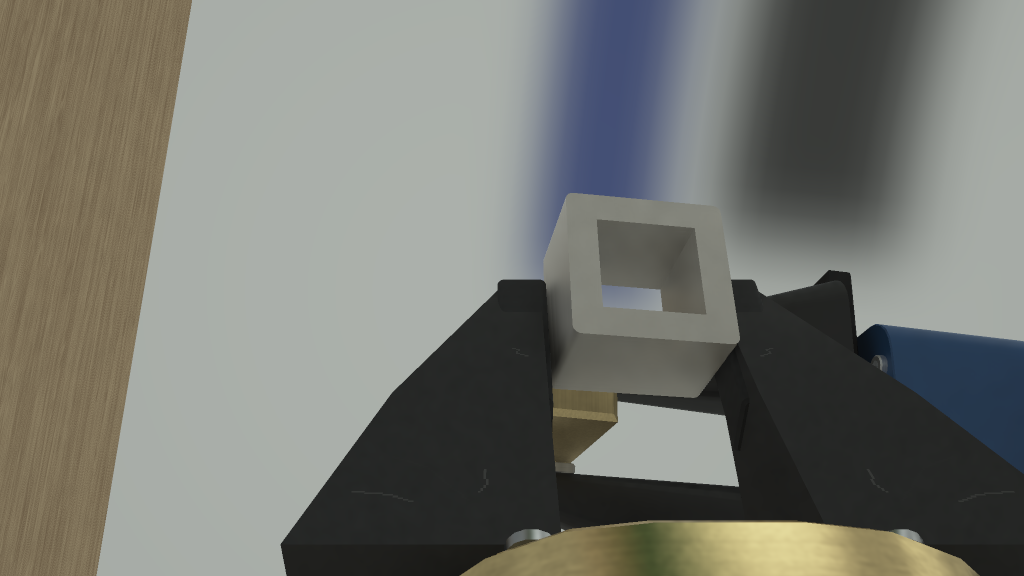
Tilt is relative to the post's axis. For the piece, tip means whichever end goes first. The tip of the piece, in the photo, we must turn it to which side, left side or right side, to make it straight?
left
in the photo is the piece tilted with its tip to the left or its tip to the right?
right
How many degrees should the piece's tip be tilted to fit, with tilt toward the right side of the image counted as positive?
-4°
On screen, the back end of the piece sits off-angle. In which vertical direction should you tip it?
Down
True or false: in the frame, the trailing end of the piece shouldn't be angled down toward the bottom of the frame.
False
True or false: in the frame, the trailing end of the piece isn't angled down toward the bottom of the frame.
True
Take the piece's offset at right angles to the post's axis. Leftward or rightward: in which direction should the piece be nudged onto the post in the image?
Rightward
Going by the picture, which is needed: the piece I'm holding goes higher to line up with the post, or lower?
lower
